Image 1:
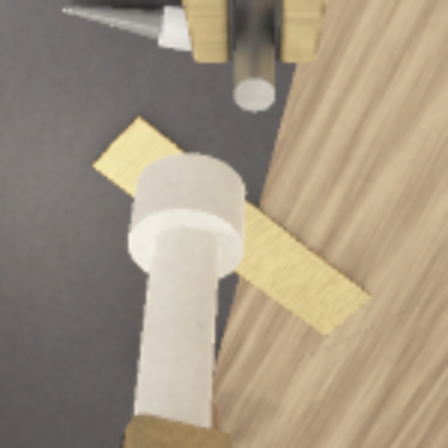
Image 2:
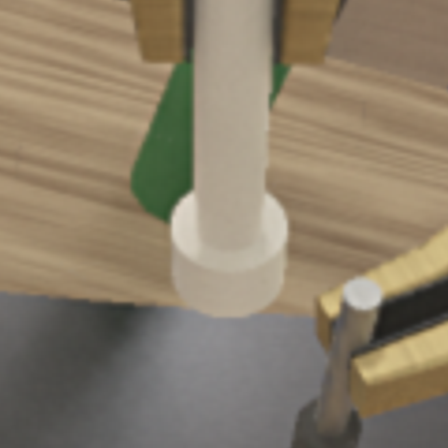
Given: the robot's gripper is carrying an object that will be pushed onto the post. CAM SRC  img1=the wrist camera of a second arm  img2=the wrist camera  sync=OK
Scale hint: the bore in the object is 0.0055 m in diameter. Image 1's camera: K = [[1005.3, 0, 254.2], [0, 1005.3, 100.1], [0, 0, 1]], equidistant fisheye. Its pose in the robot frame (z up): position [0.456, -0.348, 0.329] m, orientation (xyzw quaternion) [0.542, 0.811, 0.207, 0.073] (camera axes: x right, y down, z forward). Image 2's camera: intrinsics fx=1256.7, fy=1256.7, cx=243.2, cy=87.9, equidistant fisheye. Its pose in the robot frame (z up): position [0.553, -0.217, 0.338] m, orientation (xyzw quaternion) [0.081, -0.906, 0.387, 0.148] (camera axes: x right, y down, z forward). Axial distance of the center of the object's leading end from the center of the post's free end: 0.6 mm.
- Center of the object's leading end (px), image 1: [190, 191]
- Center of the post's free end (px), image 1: [254, 95]
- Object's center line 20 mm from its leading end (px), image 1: [180, 312]
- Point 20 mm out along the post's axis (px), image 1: [254, 209]
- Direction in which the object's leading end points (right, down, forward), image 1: [0.02, -0.66, 0.75]
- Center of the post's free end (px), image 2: [362, 293]
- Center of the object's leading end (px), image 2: [228, 274]
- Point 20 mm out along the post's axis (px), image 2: [387, 192]
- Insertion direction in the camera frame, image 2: [-0.08, 0.72, 0.69]
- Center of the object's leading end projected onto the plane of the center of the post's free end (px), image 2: [228, 277]
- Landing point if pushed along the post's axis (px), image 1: [190, 188]

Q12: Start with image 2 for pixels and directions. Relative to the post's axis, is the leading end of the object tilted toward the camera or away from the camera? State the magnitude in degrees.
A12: 1° away

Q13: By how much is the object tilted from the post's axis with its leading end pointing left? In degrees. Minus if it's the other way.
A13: -3

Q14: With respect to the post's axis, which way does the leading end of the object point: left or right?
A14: Right

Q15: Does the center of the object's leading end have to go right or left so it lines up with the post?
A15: Right

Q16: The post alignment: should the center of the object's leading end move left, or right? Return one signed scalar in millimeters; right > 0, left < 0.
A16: 18
